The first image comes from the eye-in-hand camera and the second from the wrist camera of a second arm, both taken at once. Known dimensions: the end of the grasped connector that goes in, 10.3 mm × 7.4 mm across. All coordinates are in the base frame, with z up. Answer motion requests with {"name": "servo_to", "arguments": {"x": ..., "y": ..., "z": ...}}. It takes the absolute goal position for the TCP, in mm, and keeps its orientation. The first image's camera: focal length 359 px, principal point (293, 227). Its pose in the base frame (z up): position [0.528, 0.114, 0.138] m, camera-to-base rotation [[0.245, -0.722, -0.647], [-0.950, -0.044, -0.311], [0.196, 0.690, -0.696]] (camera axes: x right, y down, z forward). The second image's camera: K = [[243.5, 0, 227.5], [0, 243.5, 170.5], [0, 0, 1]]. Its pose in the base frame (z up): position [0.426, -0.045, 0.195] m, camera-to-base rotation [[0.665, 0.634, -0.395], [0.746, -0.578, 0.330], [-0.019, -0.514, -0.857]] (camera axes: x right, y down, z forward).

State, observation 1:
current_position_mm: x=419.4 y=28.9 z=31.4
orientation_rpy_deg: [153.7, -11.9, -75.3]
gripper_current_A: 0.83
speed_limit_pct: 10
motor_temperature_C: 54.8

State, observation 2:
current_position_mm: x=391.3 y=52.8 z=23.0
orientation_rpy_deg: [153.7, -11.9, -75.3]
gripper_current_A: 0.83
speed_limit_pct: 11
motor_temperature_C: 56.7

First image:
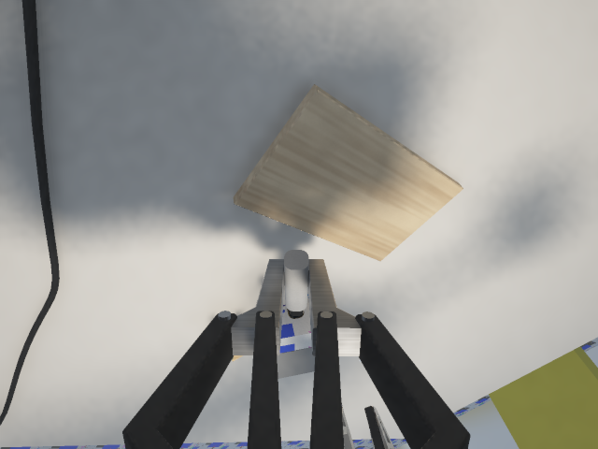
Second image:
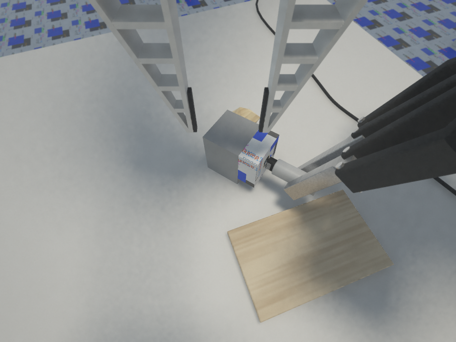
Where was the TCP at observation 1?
x=419.4 y=28.9 z=31.4
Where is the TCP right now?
x=391.3 y=52.8 z=23.0
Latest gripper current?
0.83 A
